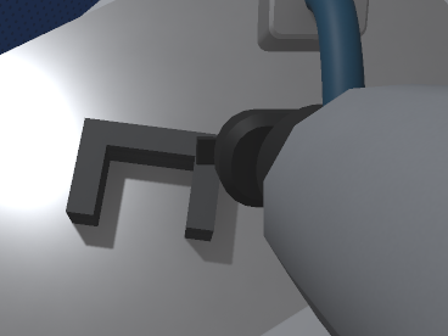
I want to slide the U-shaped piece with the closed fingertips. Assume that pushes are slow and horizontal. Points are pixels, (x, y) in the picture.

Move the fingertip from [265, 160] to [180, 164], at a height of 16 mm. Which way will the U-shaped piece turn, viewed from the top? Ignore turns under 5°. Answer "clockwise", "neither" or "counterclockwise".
neither

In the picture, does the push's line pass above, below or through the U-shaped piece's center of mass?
Through it

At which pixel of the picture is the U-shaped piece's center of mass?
[149, 169]
